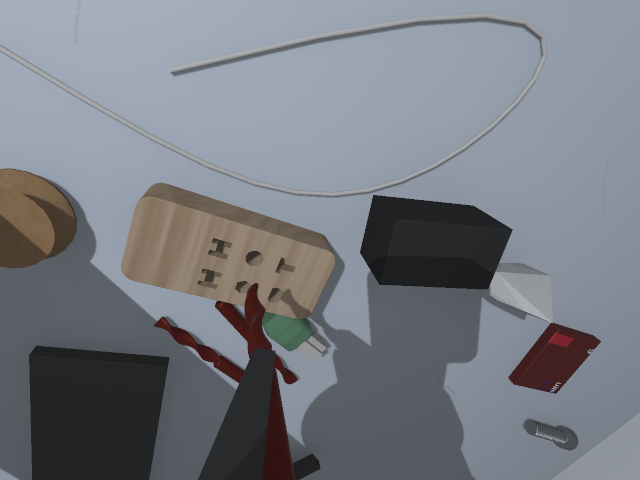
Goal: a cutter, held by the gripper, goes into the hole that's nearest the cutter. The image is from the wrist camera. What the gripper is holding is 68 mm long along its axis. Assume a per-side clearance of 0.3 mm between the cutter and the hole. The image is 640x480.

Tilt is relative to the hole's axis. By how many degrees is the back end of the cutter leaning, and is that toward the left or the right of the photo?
3°, toward the right.
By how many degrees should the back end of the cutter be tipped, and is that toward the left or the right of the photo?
3°, toward the left.
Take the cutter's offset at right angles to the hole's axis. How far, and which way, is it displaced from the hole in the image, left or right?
1 mm left
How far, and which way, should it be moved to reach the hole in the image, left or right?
1 mm right
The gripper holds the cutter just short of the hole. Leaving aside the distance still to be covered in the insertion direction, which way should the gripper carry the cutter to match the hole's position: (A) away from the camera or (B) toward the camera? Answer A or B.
A
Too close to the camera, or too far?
Too close.
